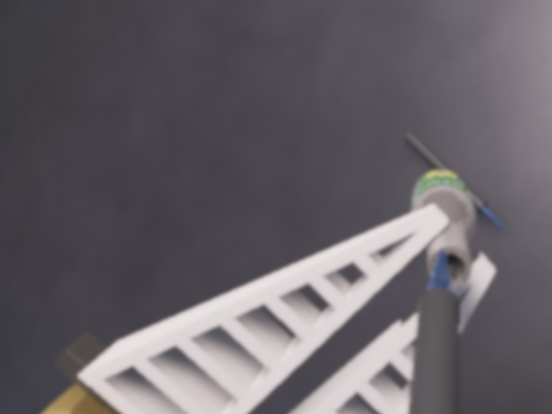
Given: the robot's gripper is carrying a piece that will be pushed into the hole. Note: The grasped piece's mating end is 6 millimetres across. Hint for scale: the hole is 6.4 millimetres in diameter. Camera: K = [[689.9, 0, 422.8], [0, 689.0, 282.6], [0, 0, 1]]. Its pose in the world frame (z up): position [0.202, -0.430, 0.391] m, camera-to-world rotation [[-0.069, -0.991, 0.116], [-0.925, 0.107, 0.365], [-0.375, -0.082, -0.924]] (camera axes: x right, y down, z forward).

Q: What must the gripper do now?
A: Swing the piece's tail end 3 degrees right and 16 degrees toward the top of the picture, pivoting on its leading end. Shift the piece 1.8 mm right and 3.7 mm toward the bottom of the picture. Then push it straight in.
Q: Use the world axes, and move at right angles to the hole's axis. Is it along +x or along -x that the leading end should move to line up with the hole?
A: -x
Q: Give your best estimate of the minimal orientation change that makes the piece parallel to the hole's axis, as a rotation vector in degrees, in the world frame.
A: [4, 14, 7]
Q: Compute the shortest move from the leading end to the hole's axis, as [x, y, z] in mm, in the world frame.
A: [-3.5, -0.9, -1.9]
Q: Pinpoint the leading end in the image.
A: (442, 251)
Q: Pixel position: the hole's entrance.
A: (450, 267)
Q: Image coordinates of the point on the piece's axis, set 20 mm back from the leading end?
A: (439, 303)
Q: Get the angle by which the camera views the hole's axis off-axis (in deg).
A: 15
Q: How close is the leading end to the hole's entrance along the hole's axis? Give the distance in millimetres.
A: Hard to tell when looking along the axis: roughly 0 to 11 mm. A side view would help.
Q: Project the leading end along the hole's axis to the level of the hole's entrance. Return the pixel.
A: (442, 250)
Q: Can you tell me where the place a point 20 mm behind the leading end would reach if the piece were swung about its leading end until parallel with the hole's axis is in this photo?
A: (444, 276)
